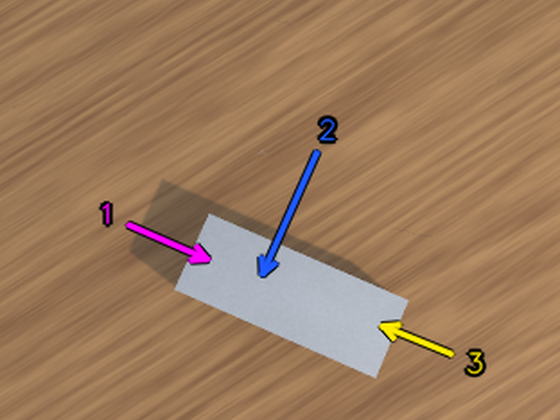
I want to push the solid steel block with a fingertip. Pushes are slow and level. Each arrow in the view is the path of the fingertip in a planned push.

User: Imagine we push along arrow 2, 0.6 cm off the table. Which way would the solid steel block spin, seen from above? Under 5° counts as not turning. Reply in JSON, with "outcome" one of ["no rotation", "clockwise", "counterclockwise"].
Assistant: {"outcome": "counterclockwise"}

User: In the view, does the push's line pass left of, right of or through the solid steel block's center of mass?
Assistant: Left of it

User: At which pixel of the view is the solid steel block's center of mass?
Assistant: (292, 296)

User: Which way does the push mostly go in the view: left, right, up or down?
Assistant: down

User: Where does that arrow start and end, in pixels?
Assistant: From (316, 152) to (262, 273)
